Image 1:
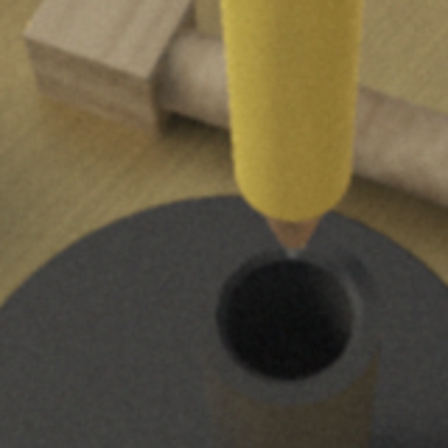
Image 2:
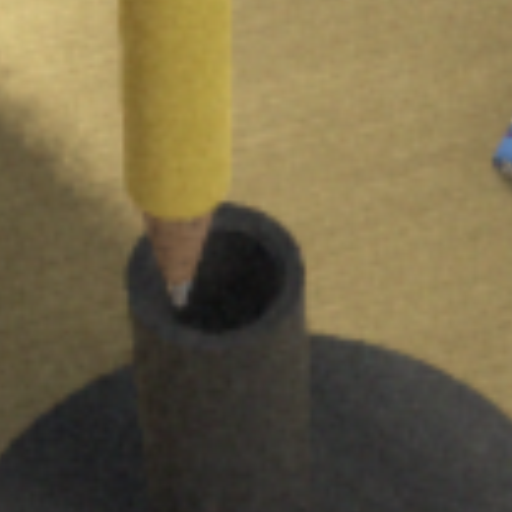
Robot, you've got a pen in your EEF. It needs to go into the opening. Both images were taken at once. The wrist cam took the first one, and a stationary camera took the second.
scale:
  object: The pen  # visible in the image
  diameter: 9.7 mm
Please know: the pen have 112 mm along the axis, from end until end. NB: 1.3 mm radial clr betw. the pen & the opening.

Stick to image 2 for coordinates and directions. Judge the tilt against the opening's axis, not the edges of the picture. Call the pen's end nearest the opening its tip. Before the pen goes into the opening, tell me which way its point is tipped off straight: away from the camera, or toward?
Toward
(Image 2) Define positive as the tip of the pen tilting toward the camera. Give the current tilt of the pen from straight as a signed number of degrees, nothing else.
3
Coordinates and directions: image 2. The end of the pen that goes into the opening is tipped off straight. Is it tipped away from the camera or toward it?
toward
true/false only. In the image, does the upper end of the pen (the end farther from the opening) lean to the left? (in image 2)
false
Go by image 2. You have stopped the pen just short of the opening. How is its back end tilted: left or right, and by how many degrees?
Right, 3°
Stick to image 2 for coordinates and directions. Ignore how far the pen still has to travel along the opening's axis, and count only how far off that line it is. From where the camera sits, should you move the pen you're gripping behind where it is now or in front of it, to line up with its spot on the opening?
Behind
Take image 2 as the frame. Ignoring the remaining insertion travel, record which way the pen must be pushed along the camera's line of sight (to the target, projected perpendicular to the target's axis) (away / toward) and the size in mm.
Away, 4.0 mm
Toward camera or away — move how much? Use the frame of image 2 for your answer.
4.0 mm away from the camera.
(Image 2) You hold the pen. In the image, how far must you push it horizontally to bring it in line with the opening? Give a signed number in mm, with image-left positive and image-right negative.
-3.7 mm
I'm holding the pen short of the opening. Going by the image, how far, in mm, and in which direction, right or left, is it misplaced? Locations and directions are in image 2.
3.7 mm, left
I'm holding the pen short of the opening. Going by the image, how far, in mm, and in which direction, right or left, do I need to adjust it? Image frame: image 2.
3.7 mm, right
